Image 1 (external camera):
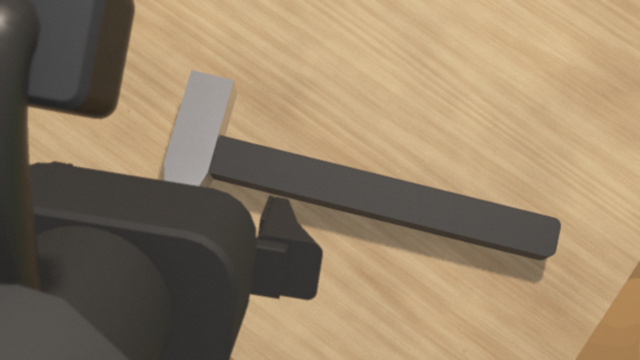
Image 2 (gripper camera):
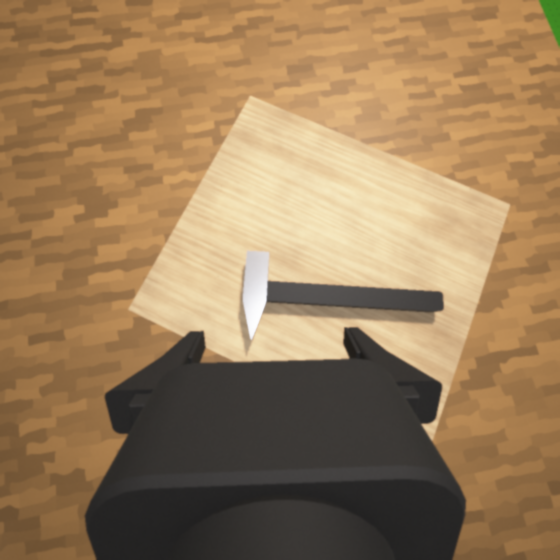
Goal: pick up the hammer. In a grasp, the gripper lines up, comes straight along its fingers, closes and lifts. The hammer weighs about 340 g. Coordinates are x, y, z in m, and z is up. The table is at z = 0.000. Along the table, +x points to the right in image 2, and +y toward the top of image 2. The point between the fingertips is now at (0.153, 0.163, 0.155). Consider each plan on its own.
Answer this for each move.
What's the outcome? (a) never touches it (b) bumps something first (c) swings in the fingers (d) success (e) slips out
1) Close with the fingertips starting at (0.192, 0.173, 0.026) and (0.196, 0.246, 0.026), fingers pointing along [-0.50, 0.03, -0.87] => a
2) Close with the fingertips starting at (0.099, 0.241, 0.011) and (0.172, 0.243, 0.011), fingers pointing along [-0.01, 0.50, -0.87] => d
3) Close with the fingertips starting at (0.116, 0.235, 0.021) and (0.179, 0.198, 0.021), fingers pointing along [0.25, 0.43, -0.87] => e
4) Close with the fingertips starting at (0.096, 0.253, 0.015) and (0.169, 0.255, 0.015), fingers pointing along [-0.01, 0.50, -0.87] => d
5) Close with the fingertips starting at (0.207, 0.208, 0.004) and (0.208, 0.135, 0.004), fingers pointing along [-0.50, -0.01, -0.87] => b
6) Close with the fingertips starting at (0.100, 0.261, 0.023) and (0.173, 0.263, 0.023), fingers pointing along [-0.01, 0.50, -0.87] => a
